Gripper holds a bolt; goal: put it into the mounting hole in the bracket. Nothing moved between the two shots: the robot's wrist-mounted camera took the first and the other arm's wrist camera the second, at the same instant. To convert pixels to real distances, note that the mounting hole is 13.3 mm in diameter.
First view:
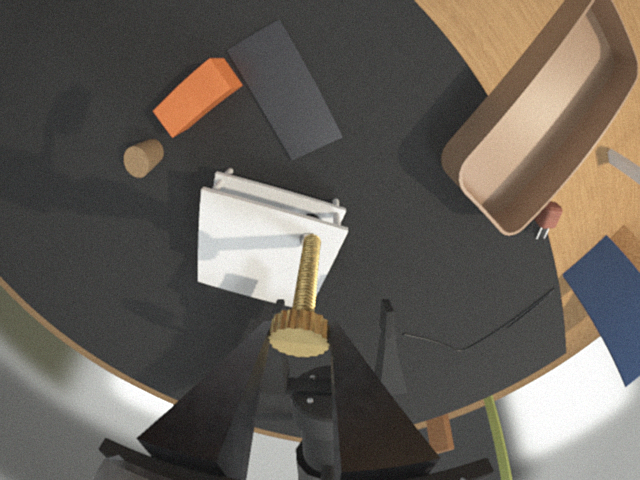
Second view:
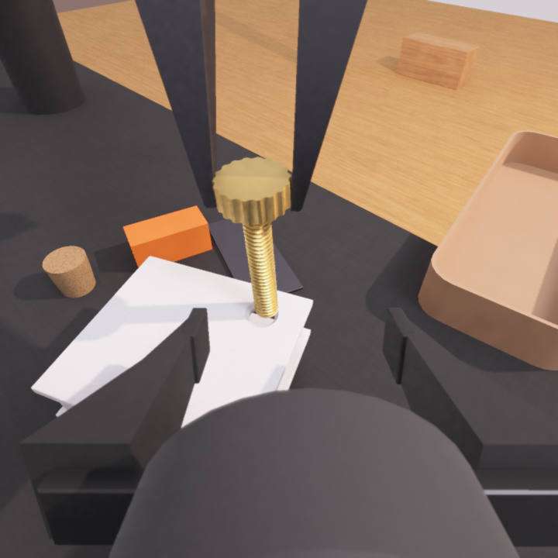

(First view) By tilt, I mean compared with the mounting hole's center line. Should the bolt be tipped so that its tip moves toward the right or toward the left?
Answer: Its tip should move toward the left.
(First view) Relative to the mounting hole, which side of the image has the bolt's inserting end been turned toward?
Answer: Right
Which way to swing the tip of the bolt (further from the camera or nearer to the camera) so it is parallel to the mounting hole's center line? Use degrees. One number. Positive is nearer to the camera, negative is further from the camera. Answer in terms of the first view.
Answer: -2
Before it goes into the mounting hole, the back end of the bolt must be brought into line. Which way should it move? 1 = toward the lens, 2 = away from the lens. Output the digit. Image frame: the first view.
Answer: 1
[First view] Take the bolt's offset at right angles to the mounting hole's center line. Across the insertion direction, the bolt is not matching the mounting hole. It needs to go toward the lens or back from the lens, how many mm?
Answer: Back from the lens, 2.8 mm.
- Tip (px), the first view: (312, 240)
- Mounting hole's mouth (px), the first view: (308, 243)
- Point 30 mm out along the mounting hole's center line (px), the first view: (305, 274)
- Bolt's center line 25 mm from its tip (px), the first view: (308, 266)
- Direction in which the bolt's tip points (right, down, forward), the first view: [0.06, -0.62, 0.78]
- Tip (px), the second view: (266, 309)
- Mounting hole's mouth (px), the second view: (261, 313)
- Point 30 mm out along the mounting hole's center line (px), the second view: (258, 271)
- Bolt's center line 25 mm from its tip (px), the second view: (263, 276)
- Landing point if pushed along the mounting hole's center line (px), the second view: (266, 309)
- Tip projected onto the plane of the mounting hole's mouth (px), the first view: (312, 240)
